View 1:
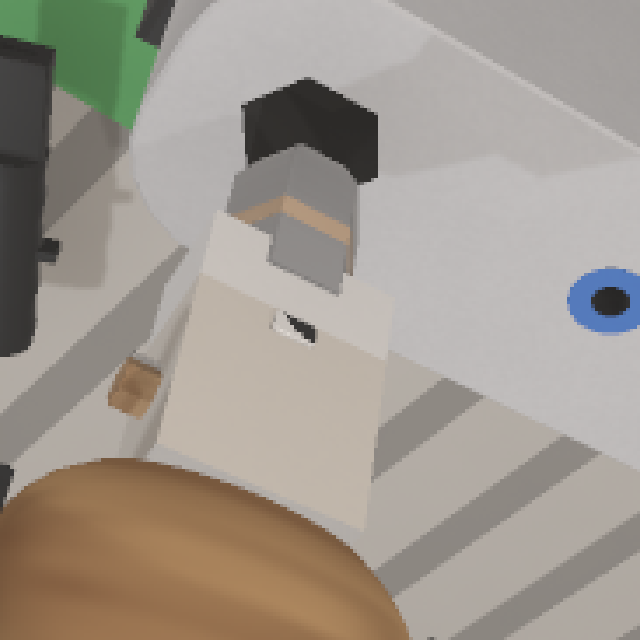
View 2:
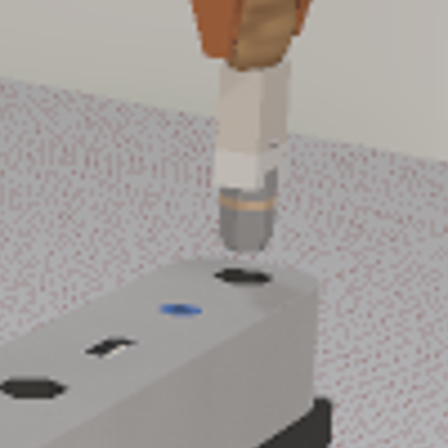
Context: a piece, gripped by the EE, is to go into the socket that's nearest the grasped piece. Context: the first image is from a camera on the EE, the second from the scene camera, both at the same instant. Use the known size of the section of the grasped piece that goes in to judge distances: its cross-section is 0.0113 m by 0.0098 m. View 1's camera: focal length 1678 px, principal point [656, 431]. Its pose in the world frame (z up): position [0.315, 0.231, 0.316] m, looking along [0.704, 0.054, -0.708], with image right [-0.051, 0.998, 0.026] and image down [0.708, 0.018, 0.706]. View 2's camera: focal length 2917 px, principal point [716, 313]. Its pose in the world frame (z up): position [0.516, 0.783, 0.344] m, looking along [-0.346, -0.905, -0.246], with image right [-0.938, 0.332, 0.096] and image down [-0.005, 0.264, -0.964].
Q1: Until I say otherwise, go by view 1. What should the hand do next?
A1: It's lined up and straight, so guide it straight in.
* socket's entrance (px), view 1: [311, 142]
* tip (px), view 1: [303, 182]
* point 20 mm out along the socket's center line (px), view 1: [280, 292]
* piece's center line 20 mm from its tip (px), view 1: [270, 342]
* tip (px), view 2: [245, 249]
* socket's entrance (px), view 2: [243, 276]
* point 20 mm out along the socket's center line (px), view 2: [249, 181]
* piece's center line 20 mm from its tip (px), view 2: [250, 153]
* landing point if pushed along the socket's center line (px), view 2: [243, 276]
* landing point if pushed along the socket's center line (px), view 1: [311, 142]
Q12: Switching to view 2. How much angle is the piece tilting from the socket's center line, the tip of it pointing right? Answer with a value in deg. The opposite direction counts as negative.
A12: 0
